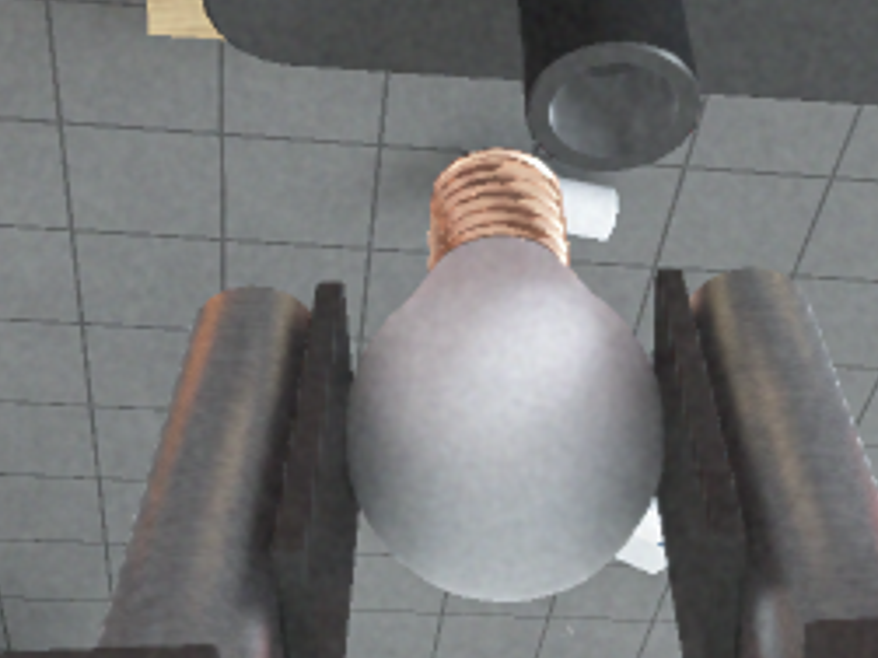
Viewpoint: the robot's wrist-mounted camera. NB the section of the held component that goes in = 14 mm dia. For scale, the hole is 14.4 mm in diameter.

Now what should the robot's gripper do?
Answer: Swing the held component's back end 7 deg further from the camera, pivoting on its leading end. Shift the held component 13 mm to the right and 1 mm further from the camera. Then slide it straight in.

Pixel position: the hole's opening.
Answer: (613, 111)

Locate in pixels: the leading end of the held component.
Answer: (496, 196)

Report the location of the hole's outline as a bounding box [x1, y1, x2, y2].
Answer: [549, 63, 678, 157]

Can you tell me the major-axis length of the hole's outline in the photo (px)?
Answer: 129

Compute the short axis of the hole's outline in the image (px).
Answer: 93

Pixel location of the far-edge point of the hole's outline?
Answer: (615, 157)

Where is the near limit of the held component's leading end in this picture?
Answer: (490, 146)

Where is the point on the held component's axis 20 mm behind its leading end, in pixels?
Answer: (501, 337)

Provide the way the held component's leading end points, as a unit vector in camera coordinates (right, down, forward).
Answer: [-0.03, -0.55, 0.84]

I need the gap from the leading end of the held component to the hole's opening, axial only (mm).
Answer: 13

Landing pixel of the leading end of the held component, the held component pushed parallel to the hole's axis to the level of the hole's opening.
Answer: (493, 112)
